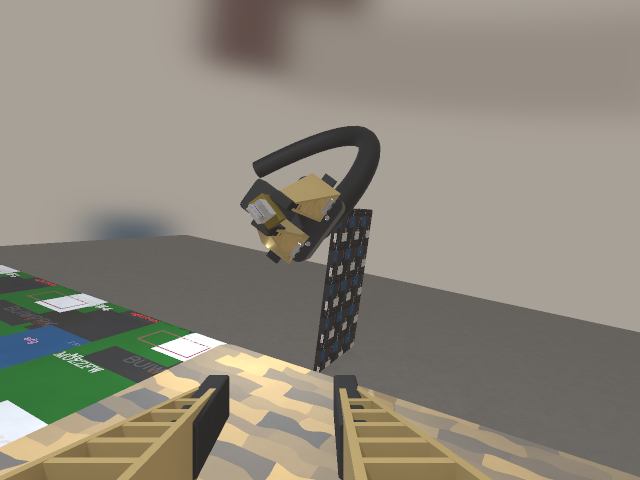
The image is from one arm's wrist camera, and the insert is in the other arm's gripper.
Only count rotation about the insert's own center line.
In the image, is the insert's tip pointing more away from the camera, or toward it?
Toward
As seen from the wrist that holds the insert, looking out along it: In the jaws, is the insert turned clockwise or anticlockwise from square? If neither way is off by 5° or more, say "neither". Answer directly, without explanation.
Anticlockwise
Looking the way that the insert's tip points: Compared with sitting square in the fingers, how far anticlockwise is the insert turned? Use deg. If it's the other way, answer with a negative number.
17
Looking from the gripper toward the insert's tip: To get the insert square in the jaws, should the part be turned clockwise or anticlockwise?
Clockwise
